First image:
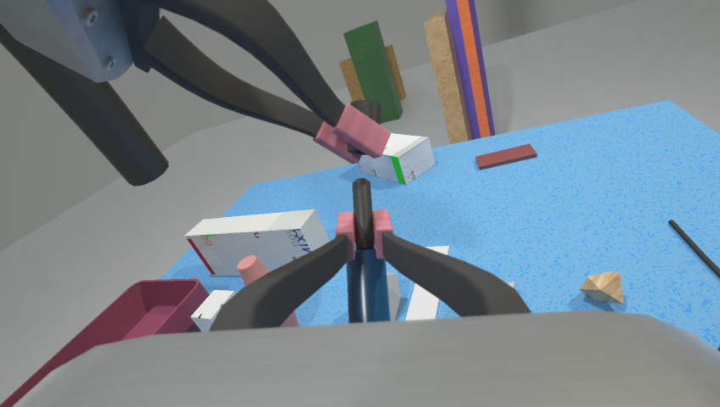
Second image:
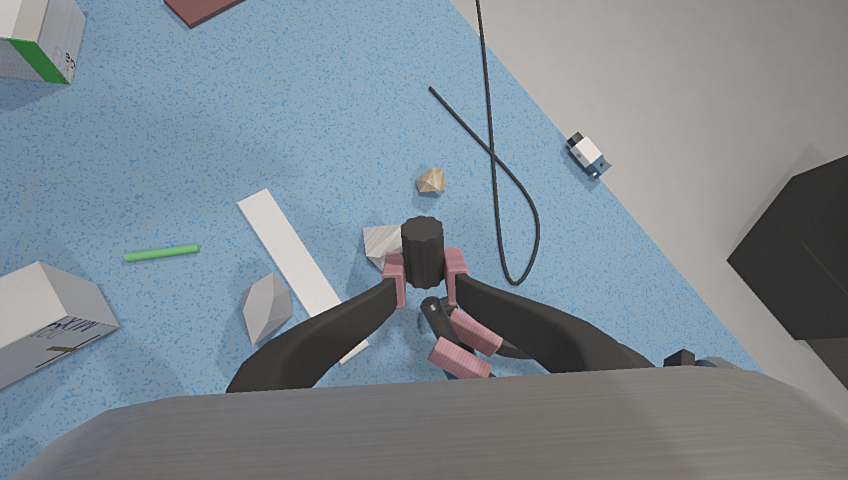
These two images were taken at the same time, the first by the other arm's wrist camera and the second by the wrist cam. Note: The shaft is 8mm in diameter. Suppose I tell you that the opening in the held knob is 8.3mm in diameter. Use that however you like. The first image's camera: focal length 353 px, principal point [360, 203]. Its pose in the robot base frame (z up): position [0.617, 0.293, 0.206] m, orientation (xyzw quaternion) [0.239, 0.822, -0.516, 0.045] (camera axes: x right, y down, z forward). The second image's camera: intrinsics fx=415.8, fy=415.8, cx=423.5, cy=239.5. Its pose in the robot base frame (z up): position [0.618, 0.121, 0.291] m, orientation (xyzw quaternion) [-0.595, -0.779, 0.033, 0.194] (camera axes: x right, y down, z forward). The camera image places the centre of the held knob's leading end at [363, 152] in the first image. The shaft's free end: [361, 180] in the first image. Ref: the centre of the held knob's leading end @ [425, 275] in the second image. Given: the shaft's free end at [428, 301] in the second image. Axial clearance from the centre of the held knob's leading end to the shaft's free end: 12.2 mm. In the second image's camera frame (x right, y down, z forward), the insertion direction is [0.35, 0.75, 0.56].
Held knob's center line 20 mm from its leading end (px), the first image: [365, 107]
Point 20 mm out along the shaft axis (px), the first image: [358, 139]
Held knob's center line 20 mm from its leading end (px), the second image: [421, 230]
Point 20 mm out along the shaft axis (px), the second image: [408, 262]
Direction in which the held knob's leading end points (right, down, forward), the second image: [0.05, 0.78, 0.62]
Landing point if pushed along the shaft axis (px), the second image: [436, 298]
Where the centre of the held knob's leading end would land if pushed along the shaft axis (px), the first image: [364, 177]
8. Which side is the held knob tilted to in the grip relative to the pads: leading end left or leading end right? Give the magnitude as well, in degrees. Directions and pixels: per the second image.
0 deg
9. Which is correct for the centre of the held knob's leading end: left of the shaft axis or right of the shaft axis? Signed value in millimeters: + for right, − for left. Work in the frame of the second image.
3.0
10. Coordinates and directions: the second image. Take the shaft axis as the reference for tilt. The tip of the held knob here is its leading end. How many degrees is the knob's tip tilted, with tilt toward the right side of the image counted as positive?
-16°
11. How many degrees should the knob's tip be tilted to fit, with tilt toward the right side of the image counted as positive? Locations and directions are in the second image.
16°
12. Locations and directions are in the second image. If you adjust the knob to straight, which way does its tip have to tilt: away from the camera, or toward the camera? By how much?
Toward the camera, 8 degrees
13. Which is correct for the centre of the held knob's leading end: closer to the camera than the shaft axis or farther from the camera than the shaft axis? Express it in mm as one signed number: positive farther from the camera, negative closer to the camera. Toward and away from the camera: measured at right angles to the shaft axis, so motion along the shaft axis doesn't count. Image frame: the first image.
-2.7
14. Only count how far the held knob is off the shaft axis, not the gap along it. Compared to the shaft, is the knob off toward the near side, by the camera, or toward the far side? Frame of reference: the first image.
Toward the near side, 2.7 mm.
